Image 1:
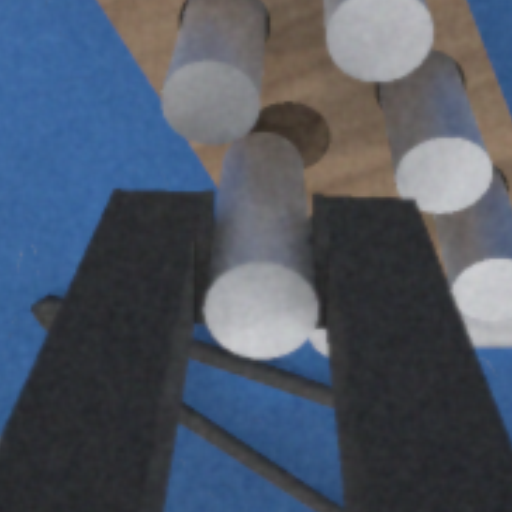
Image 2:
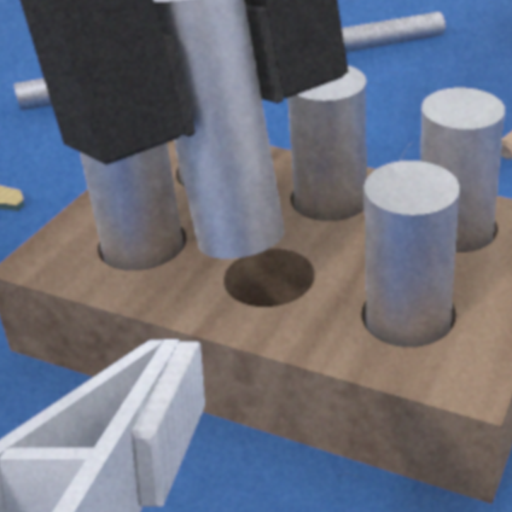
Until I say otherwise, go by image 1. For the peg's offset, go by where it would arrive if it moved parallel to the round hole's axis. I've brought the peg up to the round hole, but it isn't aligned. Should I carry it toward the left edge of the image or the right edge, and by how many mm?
The right edge, 4.7 mm
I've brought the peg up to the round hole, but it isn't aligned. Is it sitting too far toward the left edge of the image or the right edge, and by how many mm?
The left edge, 4.7 mm
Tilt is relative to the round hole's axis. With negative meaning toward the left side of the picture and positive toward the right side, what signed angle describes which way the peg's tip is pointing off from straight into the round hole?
-2°
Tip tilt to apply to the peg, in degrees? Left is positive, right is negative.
-2°
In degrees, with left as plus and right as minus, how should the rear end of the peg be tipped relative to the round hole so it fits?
+2°
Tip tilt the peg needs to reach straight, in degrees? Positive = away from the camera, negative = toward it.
-12°
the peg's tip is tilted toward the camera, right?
no
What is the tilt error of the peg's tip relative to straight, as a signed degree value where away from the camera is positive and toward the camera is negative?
+12°
